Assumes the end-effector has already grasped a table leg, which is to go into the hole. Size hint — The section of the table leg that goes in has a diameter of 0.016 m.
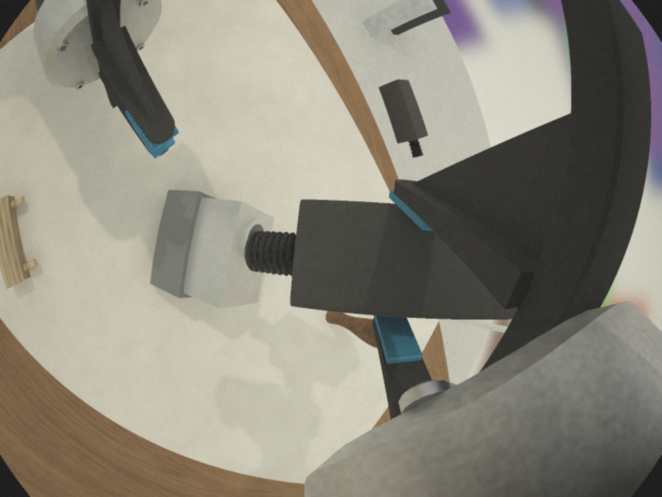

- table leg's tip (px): [254, 251]
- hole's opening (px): [256, 239]
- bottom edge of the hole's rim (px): [253, 255]
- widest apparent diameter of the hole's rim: 32 px
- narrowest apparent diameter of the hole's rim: 17 px
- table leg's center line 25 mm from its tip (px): [317, 256]
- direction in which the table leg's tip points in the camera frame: [-0.97, -0.07, 0.22]
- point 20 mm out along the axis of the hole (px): [290, 246]
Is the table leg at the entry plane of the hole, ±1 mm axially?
no
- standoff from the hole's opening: 19.2 mm
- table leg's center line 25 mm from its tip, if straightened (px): [316, 263]
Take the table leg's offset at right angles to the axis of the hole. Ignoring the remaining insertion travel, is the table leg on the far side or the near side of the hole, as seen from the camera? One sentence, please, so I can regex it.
It is on the near side.
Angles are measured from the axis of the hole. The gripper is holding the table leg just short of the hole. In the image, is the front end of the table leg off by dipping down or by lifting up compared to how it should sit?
down
